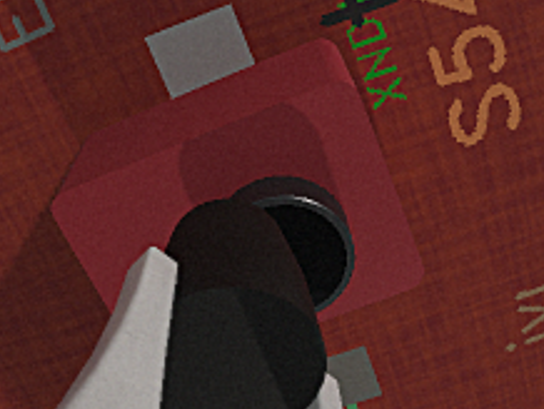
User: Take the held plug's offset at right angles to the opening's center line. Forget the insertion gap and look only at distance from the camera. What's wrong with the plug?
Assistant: Too close to the camera.
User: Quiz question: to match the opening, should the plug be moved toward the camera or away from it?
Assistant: Away from it
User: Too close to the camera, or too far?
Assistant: Too close.
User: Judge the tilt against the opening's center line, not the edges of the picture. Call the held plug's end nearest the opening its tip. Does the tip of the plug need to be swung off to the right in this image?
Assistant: Yes.
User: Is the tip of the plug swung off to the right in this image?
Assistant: No.
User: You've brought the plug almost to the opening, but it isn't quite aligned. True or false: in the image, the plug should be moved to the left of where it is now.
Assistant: False
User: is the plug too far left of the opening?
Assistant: yes
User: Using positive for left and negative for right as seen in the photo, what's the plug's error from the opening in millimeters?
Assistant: +12.7 mm
